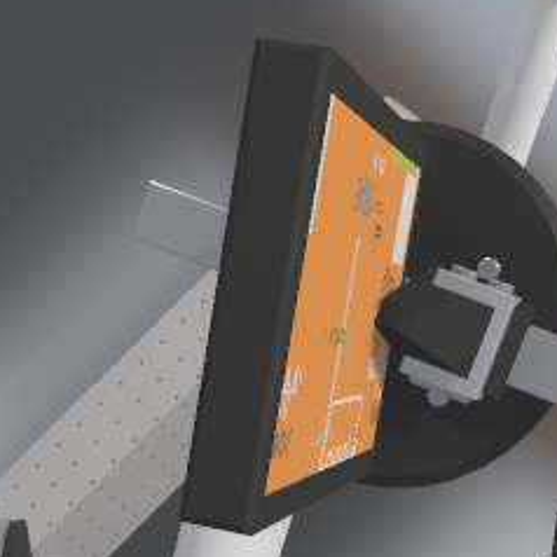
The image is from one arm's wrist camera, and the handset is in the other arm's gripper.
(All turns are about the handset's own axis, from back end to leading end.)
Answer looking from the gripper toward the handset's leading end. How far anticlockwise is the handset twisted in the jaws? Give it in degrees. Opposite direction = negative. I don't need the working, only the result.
-11
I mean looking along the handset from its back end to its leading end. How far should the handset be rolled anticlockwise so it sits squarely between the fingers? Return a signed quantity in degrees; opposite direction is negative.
11
